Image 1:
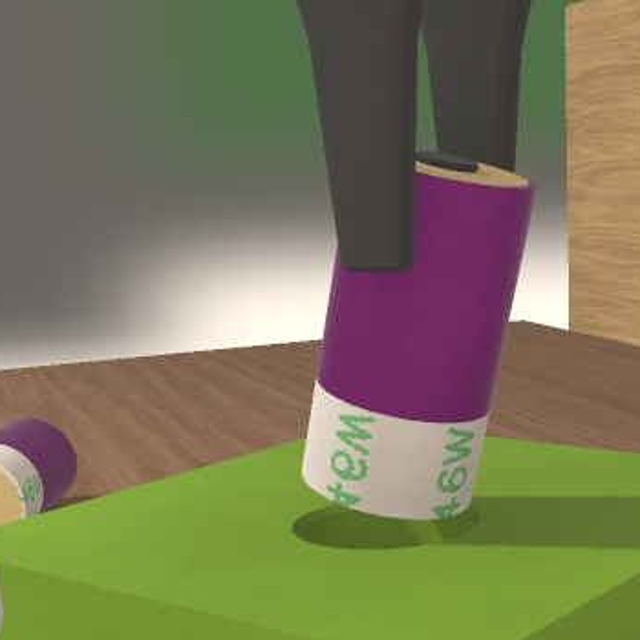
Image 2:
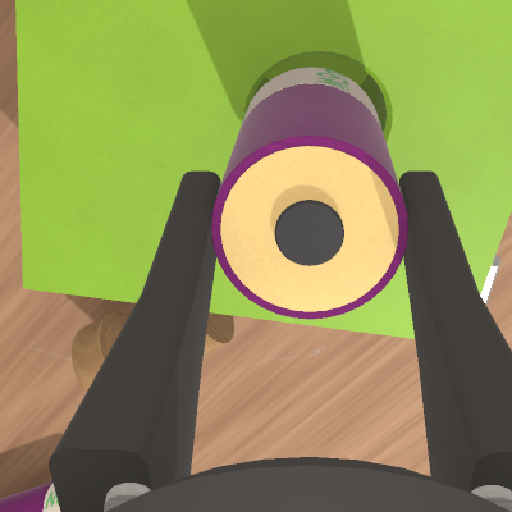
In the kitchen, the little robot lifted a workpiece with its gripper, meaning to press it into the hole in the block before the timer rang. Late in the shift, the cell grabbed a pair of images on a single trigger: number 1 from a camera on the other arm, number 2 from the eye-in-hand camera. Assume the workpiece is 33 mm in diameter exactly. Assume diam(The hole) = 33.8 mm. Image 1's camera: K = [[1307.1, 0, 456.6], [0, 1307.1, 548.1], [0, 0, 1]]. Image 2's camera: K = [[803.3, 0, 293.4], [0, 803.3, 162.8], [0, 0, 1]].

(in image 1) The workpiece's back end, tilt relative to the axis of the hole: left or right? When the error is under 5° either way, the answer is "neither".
right

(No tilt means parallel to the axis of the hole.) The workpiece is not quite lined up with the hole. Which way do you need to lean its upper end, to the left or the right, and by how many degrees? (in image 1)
To the left, 13°

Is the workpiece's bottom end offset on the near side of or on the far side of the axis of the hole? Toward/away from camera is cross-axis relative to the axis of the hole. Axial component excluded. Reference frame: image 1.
far side

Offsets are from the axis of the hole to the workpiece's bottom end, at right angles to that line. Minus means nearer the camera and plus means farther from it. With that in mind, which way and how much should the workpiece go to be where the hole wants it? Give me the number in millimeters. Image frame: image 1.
-1.8 mm

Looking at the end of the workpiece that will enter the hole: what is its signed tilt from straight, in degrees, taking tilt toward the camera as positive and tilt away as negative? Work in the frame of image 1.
-7°

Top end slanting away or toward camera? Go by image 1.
toward
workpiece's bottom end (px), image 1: (386, 486)
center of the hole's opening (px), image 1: (386, 521)
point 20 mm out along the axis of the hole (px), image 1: (380, 420)
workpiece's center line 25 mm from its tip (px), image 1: (409, 362)
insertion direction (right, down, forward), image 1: [0.04, 0.96, 0.29]
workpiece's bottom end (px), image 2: (311, 135)
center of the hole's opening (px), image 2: (318, 119)
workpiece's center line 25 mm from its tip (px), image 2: (310, 166)
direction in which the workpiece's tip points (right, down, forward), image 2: [0.02, -0.30, 0.95]
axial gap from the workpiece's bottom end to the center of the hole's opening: 6.6 mm
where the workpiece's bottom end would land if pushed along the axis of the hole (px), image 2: (311, 121)
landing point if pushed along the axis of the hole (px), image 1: (388, 519)
